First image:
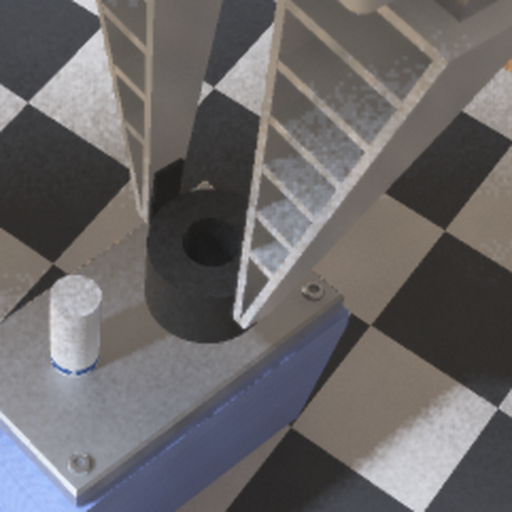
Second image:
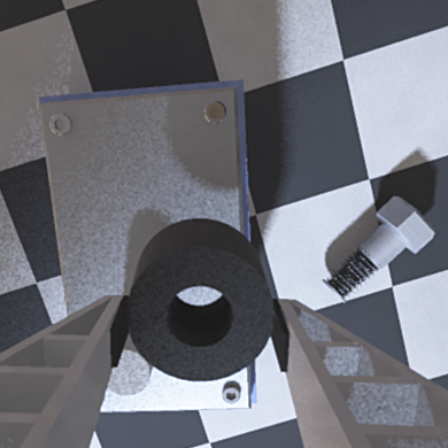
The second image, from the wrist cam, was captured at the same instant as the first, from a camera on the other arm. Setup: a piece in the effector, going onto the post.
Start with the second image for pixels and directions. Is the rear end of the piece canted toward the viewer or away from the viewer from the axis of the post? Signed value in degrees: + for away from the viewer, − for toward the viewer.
+3

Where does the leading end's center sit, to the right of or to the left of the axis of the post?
right

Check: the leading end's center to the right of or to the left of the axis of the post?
right

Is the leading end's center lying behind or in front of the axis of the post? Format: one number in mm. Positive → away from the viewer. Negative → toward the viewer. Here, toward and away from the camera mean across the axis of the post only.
-27.6

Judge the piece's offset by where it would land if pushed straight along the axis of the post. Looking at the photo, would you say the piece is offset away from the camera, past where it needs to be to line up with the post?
No

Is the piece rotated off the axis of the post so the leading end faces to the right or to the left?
left

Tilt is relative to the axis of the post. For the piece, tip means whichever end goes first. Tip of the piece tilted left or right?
Left
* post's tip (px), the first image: (75, 295)
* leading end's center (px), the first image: (205, 290)
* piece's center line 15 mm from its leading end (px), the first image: (210, 254)
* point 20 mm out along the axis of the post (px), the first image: (76, 241)
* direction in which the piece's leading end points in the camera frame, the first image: [0.11, 0.44, 0.89]
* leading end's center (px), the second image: (199, 279)
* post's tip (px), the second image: (125, 373)
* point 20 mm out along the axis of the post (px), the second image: (108, 416)
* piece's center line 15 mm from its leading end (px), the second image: (199, 306)
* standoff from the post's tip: 1.4 mm
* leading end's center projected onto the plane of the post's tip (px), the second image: (199, 277)
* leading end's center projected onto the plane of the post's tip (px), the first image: (205, 294)
